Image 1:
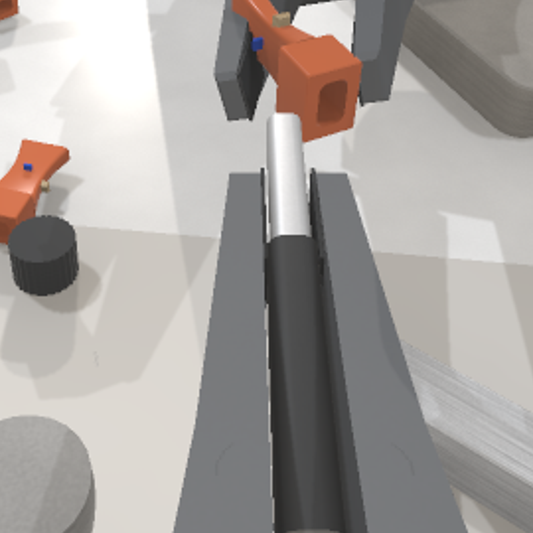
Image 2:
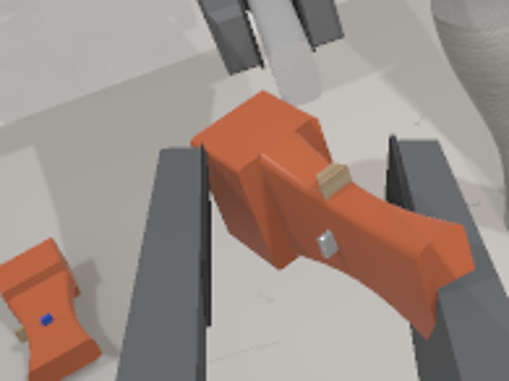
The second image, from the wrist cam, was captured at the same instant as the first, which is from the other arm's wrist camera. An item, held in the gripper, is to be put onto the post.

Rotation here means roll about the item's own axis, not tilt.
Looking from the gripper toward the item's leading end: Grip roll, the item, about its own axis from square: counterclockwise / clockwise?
counterclockwise
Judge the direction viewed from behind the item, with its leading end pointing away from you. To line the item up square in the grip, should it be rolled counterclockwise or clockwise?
clockwise
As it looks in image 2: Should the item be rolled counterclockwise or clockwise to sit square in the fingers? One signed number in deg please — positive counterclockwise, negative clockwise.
-20
